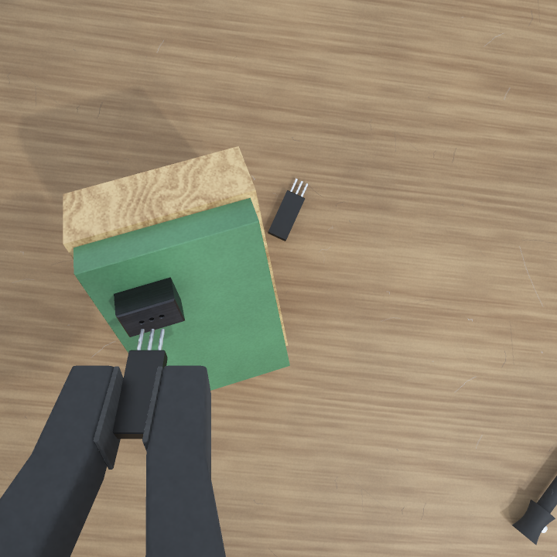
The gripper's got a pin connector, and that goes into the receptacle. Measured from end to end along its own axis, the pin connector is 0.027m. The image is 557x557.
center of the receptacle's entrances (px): (151, 319)
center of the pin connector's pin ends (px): (152, 329)
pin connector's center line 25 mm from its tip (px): (135, 427)
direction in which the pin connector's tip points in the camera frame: [0.00, -0.80, 0.59]
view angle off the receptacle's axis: 51.5°
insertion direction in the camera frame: [-0.27, -0.73, 0.63]
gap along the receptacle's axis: 2 mm
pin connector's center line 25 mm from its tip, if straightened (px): (165, 419)
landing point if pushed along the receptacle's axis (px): (152, 324)
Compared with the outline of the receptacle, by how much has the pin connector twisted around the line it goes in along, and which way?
Clockwise, 6.5°.
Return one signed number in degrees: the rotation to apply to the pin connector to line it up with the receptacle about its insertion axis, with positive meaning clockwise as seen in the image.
-6.5
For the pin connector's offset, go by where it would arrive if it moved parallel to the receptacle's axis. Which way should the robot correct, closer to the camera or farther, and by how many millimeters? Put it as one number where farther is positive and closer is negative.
-2 mm
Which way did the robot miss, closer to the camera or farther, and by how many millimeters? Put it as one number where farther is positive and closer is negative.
+2 mm
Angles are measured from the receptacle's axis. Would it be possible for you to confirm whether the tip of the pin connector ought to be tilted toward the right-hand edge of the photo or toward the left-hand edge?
It ought to be tilted toward the left-hand edge.
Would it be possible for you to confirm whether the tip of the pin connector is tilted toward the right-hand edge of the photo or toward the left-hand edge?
It is tilted toward the right-hand edge.
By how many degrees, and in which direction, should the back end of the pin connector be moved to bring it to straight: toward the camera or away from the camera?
6.3°, toward the camera
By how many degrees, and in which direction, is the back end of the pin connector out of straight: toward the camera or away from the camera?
6.3°, away from the camera
